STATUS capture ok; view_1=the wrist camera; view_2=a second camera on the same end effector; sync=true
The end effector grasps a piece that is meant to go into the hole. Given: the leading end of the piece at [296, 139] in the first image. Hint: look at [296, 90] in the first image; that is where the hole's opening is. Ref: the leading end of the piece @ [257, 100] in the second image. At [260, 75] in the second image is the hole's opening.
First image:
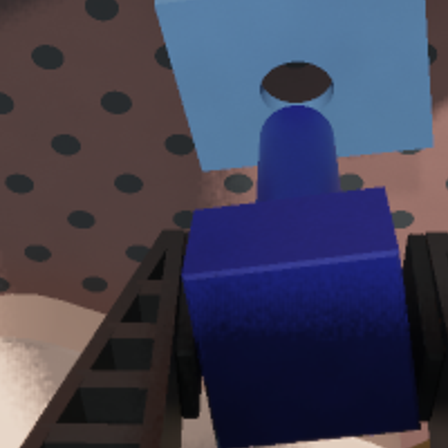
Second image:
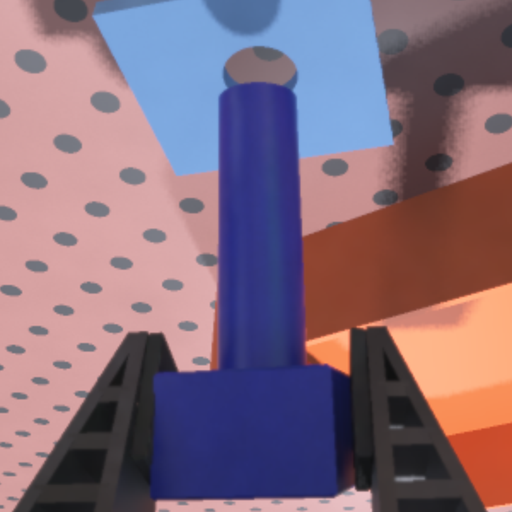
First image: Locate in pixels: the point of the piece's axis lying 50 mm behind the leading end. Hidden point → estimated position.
[302, 288]
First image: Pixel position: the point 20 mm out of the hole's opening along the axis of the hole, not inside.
[299, 164]
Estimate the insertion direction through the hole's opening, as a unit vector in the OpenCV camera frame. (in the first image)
[0.02, -0.63, 0.78]
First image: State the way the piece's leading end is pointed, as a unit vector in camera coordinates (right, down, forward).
[0.04, -0.31, 0.95]
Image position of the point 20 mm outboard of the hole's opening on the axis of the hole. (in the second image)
[256, 152]
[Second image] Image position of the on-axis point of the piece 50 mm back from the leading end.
[263, 389]
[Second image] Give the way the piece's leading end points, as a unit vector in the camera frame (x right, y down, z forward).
[-0.03, -0.95, 0.33]
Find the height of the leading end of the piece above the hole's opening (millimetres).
10 mm
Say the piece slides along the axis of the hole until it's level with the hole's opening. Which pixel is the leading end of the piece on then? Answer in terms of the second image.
[259, 62]
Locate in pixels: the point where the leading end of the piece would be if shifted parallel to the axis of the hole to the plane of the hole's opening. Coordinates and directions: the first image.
[295, 102]
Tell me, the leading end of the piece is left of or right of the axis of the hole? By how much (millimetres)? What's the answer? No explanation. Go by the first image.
0 mm
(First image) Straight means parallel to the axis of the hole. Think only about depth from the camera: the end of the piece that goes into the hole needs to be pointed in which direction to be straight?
Toward the camera
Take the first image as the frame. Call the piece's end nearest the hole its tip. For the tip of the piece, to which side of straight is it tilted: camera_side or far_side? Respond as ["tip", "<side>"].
["tip", "far_side"]
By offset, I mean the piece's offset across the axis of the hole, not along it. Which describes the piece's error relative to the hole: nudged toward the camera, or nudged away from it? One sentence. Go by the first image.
It's nudged away from the camera.
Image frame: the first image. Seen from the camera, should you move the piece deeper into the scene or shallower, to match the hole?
Shallower
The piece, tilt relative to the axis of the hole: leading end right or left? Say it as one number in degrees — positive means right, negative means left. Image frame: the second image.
-4
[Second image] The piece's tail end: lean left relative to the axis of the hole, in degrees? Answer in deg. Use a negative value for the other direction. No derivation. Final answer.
-4
